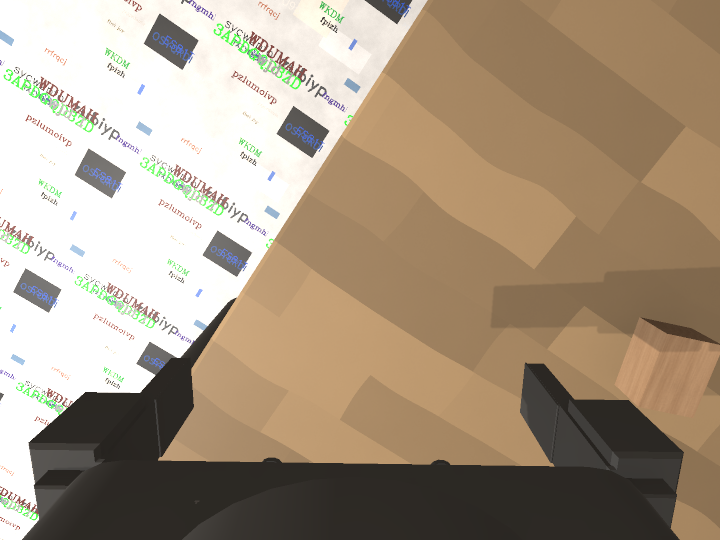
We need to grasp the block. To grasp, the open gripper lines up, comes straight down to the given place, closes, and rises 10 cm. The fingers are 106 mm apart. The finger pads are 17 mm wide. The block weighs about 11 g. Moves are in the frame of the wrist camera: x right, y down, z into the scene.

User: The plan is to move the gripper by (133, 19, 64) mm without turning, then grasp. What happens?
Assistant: It's held firmly, and lifts cleanly.
